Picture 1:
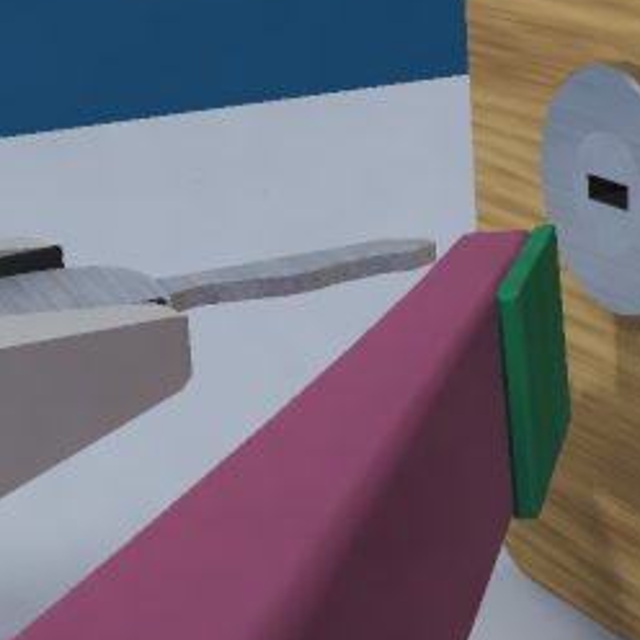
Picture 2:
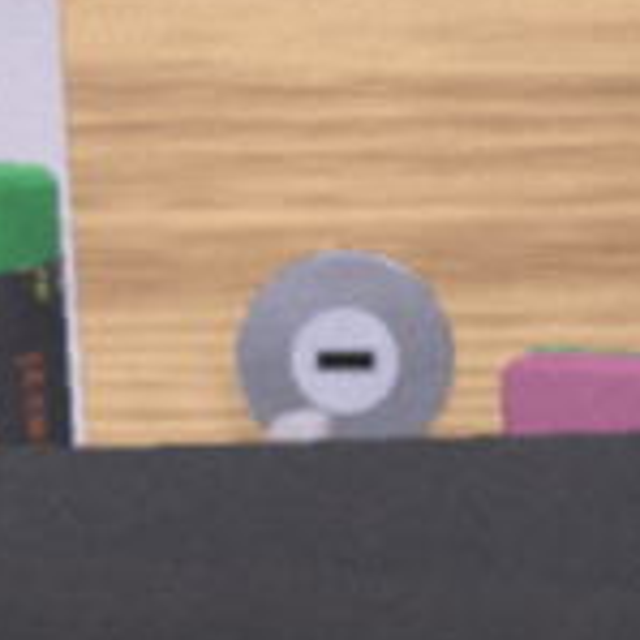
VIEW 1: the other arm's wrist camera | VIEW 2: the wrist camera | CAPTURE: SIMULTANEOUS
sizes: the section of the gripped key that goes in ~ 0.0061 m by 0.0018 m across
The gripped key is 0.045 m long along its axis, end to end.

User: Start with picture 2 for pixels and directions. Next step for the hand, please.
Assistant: Tilt the gripped key's tail end 5° right, pivoting on its tip. Move the gripped key 3.0 mm right and 2.8 mm toward the top of the picture. Then guide it straight in.

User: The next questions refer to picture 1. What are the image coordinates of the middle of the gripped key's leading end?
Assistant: [432, 249]

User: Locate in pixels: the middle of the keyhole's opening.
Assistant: [608, 192]

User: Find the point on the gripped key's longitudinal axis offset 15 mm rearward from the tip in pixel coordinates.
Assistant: [275, 278]

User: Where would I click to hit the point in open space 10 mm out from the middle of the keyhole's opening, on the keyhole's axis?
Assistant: [521, 211]

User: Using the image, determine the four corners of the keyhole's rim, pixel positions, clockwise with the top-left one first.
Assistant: [587, 173], [628, 185], [629, 211], [588, 198]

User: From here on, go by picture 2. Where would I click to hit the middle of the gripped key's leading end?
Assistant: [312, 419]

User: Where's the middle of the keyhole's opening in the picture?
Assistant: [344, 360]

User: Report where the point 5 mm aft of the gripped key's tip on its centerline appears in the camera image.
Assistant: [305, 429]

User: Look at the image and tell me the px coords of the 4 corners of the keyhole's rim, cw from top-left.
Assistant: [314, 350], [374, 349], [375, 371], [315, 372]

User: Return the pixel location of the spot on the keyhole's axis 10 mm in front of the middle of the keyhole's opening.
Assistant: [342, 378]

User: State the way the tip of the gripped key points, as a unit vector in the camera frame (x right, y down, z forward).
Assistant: [0.14, -0.23, 0.96]

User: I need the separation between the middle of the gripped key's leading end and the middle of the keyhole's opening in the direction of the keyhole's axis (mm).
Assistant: 17.9

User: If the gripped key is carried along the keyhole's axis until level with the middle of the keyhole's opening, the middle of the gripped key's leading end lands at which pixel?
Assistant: [318, 384]

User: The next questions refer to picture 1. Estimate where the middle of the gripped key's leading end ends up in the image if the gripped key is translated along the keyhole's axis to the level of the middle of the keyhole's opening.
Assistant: [591, 213]

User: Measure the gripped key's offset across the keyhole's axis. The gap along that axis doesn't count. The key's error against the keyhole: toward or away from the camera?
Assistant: Away
